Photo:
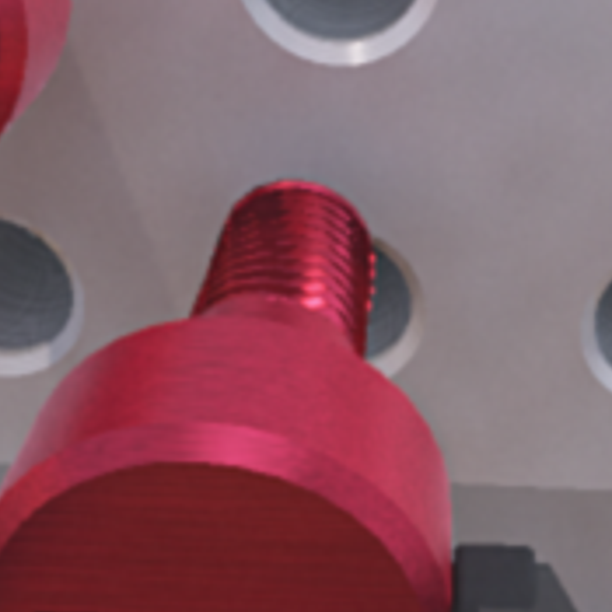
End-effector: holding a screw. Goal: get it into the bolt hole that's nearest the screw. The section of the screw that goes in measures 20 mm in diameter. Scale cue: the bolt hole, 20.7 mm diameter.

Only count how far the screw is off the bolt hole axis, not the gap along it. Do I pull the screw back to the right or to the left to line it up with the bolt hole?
right

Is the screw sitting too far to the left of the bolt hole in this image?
Yes

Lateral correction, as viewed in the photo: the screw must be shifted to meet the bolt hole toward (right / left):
Right

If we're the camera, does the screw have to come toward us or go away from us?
away from us

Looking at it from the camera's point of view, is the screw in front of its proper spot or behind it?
front

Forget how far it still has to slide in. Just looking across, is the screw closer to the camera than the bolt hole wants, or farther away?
closer
